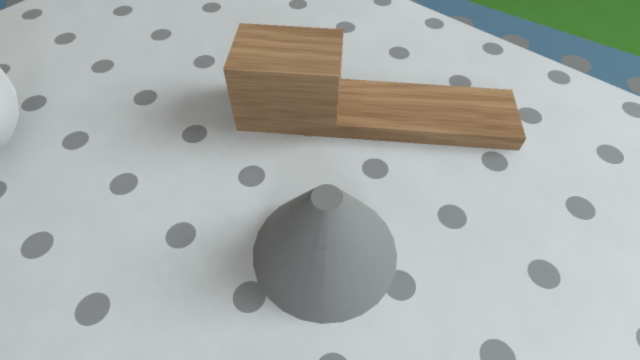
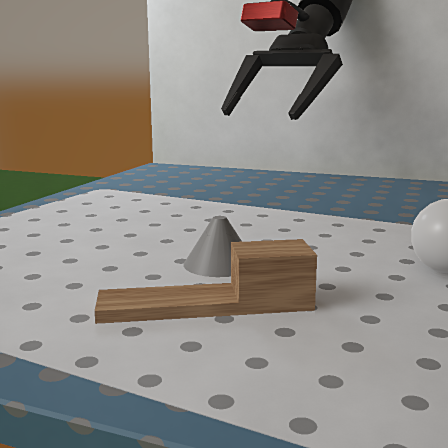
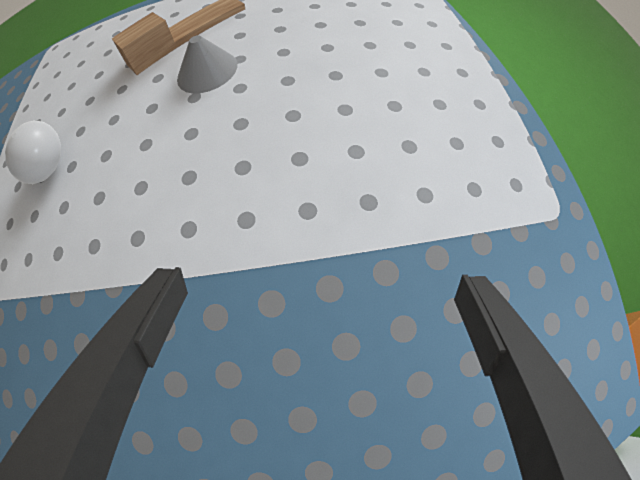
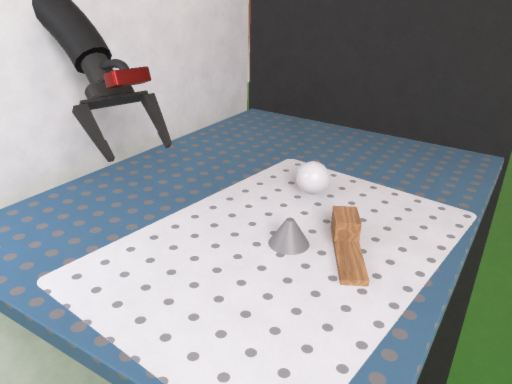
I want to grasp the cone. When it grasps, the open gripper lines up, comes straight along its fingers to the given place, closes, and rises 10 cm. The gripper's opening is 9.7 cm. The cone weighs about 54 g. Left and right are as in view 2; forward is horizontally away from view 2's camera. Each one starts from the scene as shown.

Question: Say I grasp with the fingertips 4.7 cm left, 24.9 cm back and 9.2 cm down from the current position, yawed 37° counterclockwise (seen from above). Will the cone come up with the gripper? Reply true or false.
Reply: false

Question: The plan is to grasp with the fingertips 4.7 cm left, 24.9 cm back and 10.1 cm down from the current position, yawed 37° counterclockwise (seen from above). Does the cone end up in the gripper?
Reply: No.

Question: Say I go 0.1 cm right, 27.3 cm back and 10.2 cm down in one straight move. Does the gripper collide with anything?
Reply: Yes

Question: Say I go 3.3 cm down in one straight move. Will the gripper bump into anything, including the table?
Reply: No
